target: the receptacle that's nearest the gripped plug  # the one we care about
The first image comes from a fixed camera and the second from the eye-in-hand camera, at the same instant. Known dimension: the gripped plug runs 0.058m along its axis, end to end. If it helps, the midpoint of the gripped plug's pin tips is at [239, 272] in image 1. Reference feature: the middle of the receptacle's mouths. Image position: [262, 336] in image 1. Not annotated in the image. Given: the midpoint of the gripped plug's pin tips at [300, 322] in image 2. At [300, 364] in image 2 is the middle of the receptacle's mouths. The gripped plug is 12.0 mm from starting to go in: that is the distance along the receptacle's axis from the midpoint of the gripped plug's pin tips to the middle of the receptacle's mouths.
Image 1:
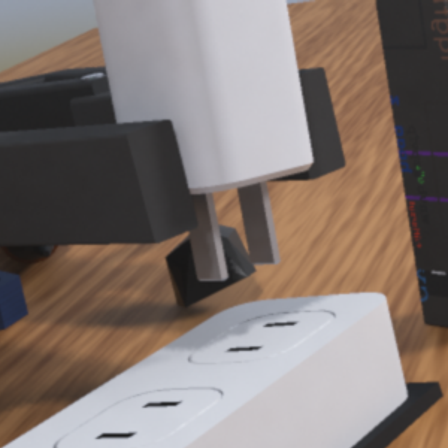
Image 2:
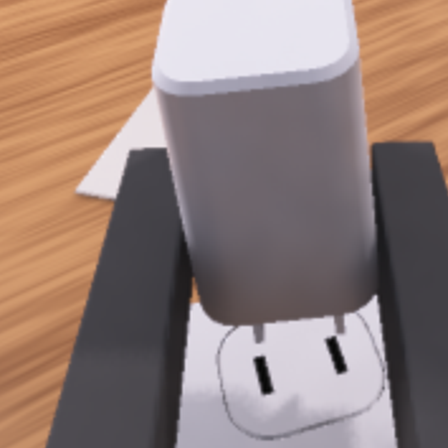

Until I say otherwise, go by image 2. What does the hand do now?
Tilt the gripped plug's rear end 6 deg right, pivoting on its tip. Roll it 14 deg counterclockwise, as seen from its rear end. Move the gripped plug 0.18 cm farther from the camera. Then slide it straight in.
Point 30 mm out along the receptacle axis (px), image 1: [221, 173]
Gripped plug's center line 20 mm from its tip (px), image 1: [219, 159]
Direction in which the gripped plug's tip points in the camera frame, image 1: [0.15, 0.96, 0.22]
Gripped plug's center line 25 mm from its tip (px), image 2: [282, 204]
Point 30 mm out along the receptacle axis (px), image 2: [299, 227]
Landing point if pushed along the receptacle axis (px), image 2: [300, 374]
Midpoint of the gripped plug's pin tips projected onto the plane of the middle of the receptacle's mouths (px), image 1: [256, 336]

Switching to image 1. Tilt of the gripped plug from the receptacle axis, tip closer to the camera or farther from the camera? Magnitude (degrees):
5 deg closer

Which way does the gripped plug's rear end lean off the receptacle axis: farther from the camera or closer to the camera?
Farther
